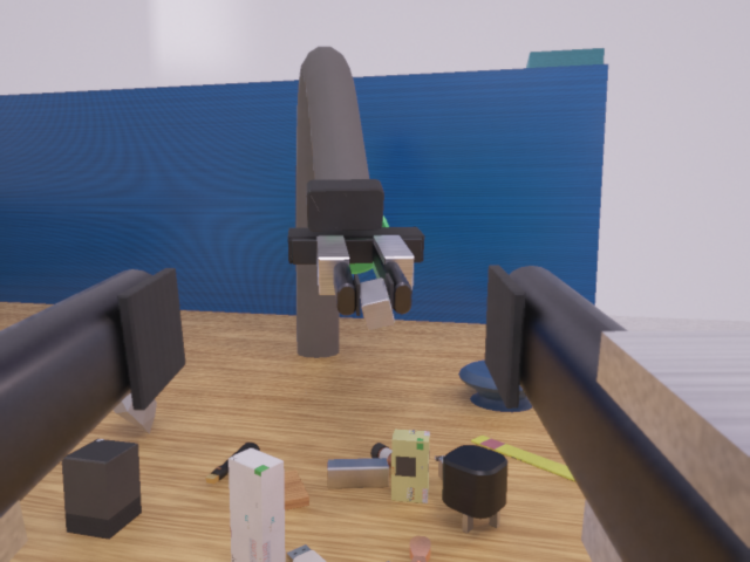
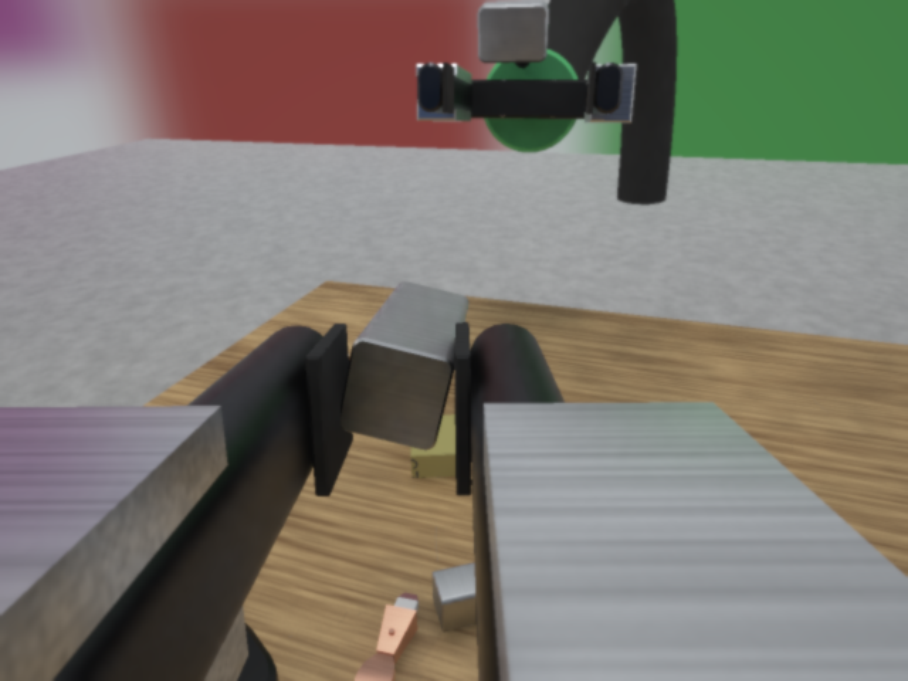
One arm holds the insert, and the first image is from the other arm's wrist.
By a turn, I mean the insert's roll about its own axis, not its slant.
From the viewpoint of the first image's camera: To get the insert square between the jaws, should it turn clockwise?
yes
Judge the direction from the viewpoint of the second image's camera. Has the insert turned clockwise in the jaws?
yes
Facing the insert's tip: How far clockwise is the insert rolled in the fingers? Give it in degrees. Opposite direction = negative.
-14
